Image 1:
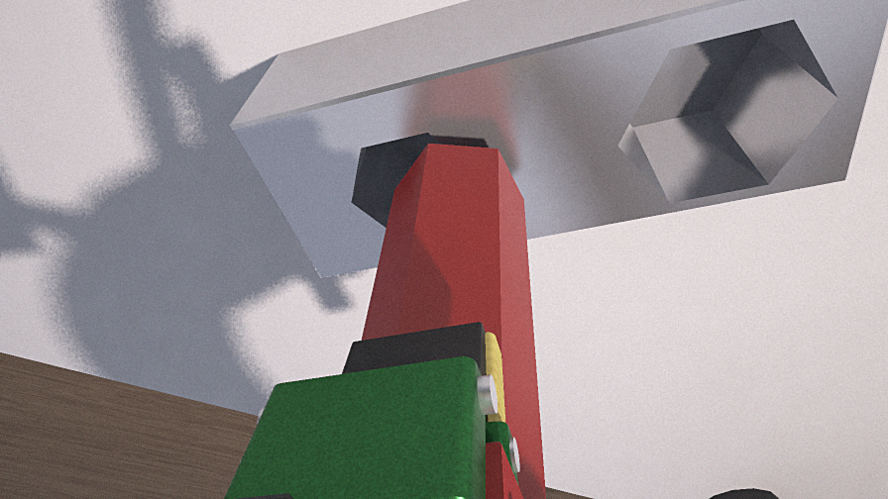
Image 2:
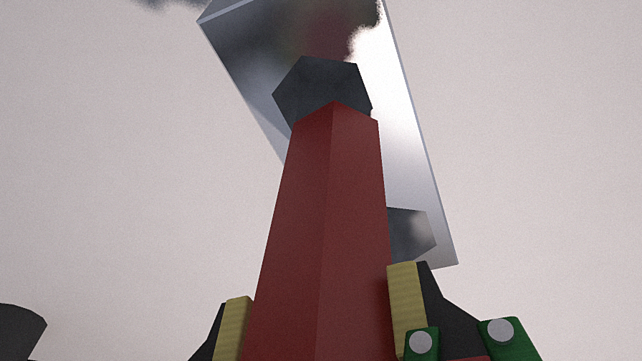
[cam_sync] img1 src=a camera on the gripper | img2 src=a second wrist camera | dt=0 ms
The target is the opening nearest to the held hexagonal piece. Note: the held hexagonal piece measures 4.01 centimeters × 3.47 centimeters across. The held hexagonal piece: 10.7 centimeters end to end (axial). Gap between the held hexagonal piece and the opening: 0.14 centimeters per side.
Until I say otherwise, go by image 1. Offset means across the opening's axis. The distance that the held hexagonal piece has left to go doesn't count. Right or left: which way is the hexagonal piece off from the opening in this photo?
It's off to the right.
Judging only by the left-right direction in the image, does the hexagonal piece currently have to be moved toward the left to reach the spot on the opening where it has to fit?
Yes
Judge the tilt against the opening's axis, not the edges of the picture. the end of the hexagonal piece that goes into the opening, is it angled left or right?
right
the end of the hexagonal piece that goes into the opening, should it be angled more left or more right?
left
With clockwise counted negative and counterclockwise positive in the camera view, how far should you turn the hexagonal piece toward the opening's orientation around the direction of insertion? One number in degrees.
+18°
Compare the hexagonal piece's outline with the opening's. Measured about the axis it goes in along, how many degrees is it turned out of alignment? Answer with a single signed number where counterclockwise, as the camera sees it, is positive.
-18 degrees
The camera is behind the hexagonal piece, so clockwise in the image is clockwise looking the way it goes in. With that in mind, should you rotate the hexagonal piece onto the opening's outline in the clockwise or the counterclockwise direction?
Rotate it in the counterclockwise direction.
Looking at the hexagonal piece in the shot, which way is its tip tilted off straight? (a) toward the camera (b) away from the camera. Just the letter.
a
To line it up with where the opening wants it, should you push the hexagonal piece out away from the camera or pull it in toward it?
Push out
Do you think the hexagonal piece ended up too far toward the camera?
Yes
